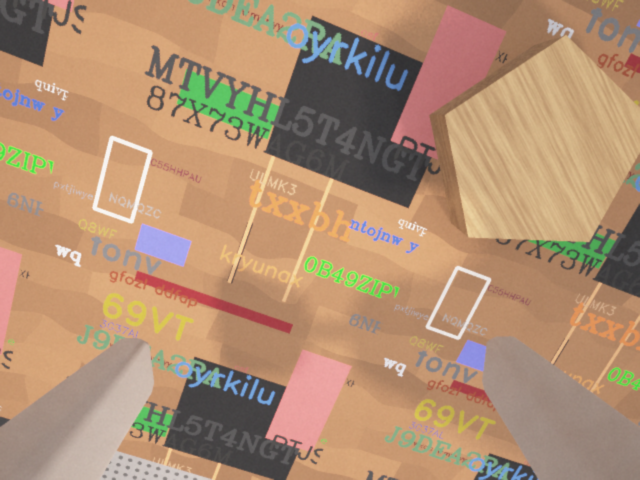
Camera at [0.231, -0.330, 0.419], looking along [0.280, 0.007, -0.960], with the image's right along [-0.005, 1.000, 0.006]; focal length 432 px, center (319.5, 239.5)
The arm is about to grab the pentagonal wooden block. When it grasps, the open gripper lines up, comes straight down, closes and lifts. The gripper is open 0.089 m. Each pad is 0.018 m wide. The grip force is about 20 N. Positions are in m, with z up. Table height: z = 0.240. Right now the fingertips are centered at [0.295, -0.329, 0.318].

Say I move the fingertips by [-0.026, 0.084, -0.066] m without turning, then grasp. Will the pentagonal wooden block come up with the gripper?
Yes.

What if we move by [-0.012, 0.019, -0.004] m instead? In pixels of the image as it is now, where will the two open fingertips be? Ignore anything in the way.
[223, 314] and [553, 312]

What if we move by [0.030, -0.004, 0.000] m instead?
[148, 457] and [458, 455]
